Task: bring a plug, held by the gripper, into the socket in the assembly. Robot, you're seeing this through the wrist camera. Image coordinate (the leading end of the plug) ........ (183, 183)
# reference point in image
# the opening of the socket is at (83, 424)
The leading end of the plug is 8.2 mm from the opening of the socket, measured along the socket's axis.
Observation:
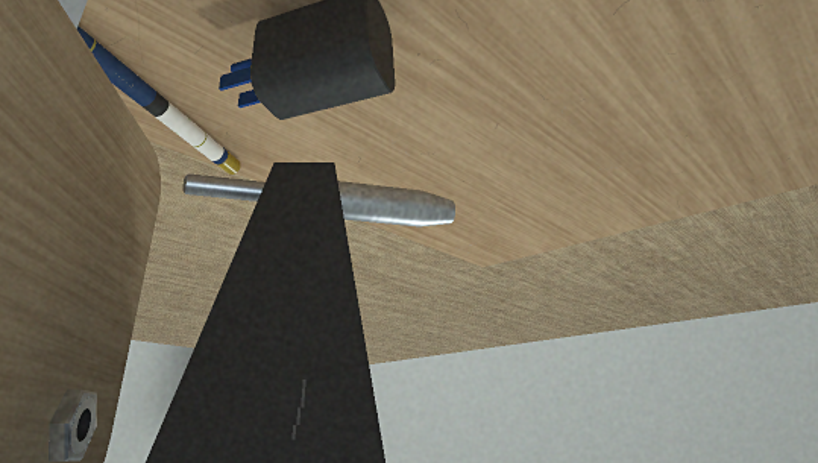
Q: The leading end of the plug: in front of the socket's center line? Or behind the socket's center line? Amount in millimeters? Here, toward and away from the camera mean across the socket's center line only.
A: behind, 11 mm
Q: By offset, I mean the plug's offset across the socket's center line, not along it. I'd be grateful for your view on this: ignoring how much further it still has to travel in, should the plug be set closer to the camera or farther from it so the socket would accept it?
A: closer
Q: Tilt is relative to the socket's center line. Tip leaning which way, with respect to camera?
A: Toward the camera.
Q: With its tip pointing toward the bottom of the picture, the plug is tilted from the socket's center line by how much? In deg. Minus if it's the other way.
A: -4
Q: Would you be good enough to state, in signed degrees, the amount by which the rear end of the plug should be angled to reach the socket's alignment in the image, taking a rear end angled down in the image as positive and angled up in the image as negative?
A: -4°
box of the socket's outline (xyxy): [76, 408, 90, 441]
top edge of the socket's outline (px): (85, 408)
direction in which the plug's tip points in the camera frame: [-0.97, -0.13, -0.21]
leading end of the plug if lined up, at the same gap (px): (138, 424)
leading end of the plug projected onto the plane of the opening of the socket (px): (141, 183)
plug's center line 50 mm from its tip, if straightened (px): (444, 182)
